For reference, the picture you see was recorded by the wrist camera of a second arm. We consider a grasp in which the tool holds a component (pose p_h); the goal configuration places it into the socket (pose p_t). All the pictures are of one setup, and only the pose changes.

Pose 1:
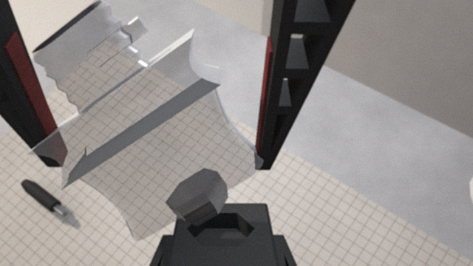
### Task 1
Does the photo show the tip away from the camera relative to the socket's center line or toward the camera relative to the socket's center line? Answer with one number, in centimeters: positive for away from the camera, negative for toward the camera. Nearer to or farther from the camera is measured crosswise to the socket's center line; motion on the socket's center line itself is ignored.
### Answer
-0.1
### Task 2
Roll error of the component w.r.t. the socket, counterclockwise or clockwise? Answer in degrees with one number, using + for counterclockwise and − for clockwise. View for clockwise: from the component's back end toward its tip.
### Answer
2
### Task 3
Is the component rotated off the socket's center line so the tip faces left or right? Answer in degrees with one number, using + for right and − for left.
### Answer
32
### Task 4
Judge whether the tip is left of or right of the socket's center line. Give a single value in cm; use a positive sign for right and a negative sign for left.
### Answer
-0.5

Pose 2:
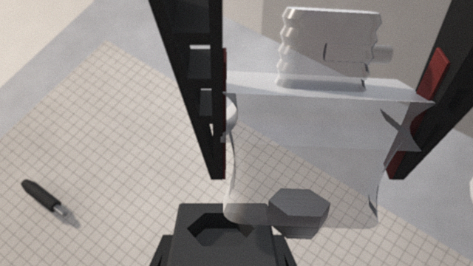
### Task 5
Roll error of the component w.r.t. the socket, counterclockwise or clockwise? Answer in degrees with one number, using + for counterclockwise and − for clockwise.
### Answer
0
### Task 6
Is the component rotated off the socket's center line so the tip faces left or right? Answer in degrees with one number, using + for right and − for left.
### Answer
-3
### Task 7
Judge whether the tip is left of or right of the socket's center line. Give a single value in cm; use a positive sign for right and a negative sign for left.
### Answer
2.6

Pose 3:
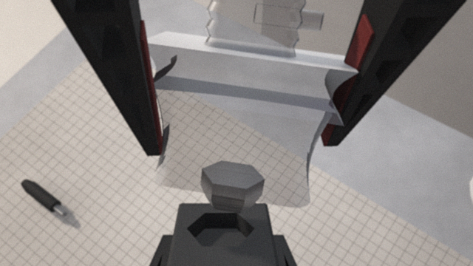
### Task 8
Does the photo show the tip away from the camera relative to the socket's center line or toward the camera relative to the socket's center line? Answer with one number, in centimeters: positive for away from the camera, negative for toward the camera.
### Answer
0.0
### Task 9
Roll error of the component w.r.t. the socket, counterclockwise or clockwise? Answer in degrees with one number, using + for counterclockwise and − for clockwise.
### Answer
-8
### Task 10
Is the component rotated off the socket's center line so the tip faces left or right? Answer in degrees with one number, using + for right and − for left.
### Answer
-6
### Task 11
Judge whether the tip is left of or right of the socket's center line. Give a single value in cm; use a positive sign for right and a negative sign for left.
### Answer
0.3
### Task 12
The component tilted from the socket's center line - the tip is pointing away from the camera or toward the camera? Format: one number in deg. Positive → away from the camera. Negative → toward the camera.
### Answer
0

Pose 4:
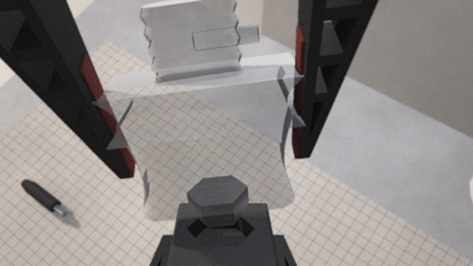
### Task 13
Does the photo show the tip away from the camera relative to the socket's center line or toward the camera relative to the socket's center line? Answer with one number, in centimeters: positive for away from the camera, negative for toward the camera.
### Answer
0.2
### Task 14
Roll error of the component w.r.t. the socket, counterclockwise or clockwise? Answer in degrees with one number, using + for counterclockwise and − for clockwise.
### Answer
0
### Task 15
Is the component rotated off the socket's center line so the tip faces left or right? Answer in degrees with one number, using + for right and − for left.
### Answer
7
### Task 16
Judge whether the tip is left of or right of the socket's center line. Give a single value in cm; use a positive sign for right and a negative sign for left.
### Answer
0.0
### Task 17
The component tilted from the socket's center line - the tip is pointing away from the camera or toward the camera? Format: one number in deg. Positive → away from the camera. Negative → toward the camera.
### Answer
3

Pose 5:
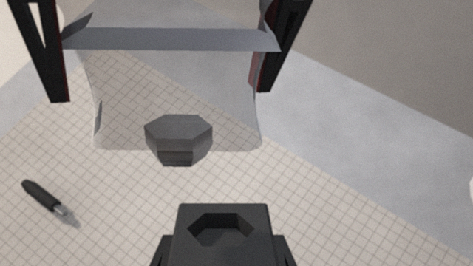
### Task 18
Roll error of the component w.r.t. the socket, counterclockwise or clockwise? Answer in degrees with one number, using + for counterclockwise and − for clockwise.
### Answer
-2
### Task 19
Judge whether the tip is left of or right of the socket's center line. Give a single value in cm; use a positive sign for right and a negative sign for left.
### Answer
-1.3
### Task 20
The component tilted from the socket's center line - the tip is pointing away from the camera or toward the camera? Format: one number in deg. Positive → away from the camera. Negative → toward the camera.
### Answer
5

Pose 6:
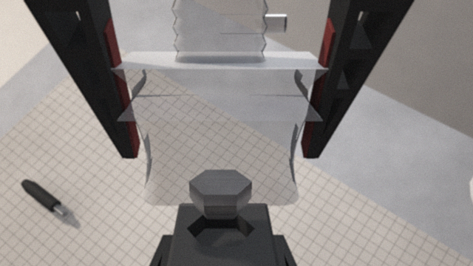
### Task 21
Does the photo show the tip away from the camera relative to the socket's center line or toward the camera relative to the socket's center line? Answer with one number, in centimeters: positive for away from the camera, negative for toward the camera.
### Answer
0.0
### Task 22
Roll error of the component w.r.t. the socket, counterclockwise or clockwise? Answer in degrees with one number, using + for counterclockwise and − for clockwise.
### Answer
0
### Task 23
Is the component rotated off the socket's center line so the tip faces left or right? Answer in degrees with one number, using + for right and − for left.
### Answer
0
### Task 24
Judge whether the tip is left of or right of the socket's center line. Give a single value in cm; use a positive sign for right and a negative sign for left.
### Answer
0.0
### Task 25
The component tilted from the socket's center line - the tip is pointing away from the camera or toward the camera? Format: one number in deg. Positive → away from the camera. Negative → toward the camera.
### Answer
0

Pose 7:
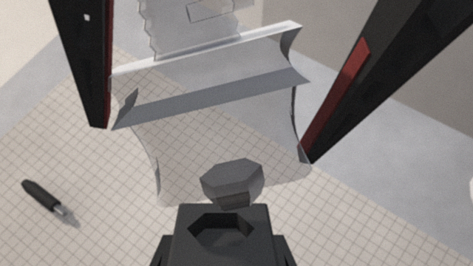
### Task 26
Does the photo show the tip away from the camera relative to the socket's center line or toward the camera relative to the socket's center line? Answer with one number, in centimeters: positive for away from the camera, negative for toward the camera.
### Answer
-0.1
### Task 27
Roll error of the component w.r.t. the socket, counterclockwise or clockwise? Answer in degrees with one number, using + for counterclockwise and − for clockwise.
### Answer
-2
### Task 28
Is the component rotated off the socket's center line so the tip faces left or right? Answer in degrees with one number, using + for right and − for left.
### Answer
14
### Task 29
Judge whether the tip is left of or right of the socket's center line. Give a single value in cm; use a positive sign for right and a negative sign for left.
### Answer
0.6
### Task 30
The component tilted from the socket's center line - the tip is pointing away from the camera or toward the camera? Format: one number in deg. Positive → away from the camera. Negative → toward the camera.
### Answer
-2

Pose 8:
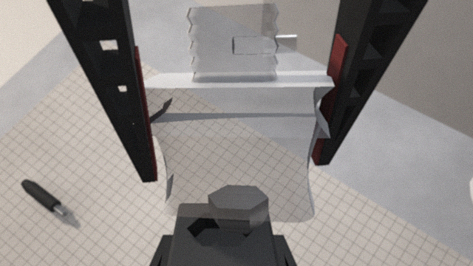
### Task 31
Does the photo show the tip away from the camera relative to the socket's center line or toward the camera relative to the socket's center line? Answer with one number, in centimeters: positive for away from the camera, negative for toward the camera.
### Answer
0.0
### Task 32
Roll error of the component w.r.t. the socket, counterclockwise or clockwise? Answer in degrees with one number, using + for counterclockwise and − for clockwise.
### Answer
-11
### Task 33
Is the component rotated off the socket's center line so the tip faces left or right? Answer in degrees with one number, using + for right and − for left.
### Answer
3
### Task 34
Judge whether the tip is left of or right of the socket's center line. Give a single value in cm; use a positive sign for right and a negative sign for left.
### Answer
0.6
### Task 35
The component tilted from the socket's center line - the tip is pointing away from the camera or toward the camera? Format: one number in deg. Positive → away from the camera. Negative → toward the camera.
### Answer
-3
